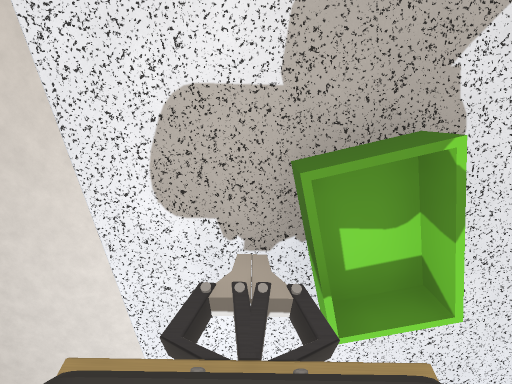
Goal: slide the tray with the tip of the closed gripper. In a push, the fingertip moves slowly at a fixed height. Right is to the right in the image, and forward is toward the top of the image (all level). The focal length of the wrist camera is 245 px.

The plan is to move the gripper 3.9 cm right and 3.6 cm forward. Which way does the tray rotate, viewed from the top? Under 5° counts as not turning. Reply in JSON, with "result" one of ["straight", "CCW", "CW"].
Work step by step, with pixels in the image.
The push goes from (251, 264) to (330, 201).
In the image, it goes mostly right.
The center of mass is at (372, 237).
The push's line passes above the center of mass.
Pushing right, above the center of mass, turns it clockwise.
Answer: {"result": "CW"}

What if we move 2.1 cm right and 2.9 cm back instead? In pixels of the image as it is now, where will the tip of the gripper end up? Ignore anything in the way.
(289, 307)

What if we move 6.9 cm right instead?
(379, 263)

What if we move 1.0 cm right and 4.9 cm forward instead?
(272, 175)
